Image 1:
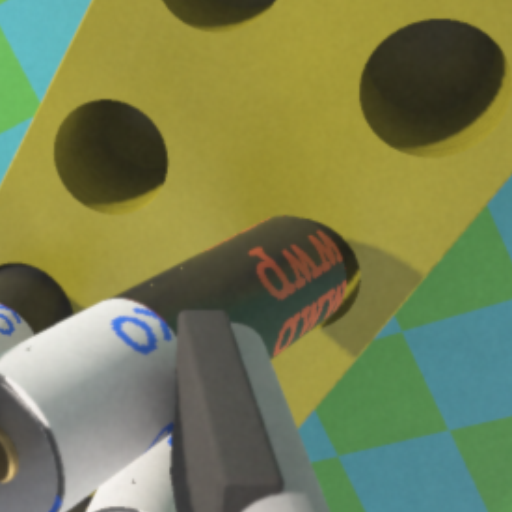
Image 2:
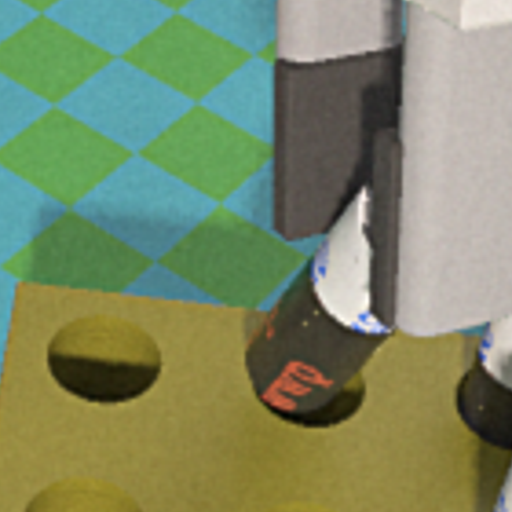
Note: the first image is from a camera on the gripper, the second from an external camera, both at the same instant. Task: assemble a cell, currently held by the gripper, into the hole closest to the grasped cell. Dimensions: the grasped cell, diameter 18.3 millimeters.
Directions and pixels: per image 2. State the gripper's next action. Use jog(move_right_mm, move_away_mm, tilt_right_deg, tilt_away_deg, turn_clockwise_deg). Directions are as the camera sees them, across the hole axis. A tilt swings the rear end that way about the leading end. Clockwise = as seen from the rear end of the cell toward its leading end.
jog(3.3, 2.4, -12, 19, 0)

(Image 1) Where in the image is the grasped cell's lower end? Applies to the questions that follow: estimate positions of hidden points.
[293, 269]

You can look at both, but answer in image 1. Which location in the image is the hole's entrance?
[295, 275]

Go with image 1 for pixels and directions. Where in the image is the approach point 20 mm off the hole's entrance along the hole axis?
[280, 330]

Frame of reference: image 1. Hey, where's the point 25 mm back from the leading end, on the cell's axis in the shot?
[206, 323]

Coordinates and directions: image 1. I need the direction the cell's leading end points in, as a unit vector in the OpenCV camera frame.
[0.67, -0.24, 0.70]

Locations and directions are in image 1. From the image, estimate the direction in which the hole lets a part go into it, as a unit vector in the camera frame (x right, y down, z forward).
[0.34, -0.34, 0.88]

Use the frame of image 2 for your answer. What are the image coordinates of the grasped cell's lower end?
[294, 362]

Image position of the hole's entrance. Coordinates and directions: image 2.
[308, 382]

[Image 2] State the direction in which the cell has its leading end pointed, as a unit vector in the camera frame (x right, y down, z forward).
[-0.21, 0.38, 0.90]

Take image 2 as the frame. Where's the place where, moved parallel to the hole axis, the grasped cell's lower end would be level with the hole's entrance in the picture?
[288, 387]

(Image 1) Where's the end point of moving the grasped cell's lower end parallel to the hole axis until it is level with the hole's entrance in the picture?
[297, 253]

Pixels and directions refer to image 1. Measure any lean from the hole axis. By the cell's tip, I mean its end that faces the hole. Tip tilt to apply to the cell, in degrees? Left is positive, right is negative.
+22°
